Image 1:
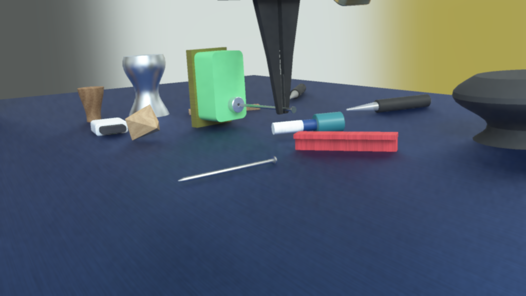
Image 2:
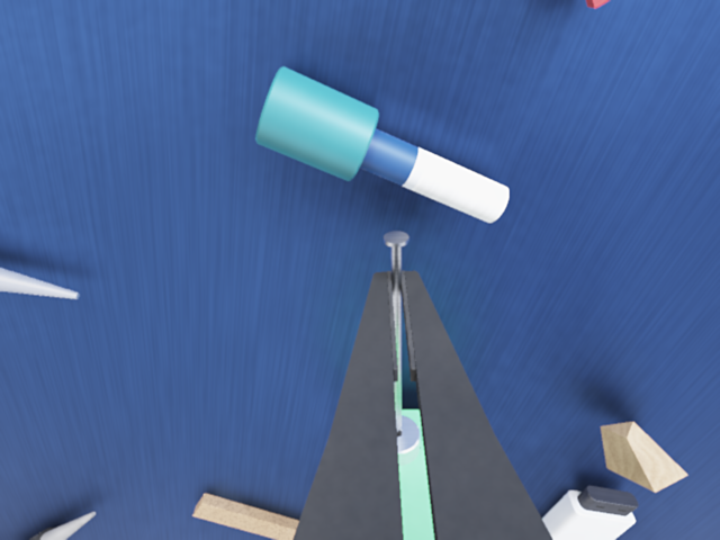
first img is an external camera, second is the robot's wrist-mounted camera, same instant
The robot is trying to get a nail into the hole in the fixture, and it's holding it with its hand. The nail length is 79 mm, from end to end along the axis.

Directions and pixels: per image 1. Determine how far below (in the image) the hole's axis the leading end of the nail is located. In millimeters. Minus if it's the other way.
-0.1

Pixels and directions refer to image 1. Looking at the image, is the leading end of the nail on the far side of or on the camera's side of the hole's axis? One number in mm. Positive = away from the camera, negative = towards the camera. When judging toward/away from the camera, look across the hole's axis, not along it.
0.0
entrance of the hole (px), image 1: (238, 104)
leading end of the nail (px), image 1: (238, 104)
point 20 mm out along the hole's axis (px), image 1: (251, 106)
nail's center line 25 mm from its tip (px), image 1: (255, 106)
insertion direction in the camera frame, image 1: [-0.66, -0.11, 0.74]
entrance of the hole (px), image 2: (397, 432)
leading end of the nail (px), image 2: (397, 432)
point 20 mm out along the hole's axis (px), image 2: (397, 394)
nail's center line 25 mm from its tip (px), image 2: (397, 383)
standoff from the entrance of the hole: 0.2 mm
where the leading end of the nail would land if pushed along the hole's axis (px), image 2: (397, 432)
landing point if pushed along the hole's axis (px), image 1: (238, 104)

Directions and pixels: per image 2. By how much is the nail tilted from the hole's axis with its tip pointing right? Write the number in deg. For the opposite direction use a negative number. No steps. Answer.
0
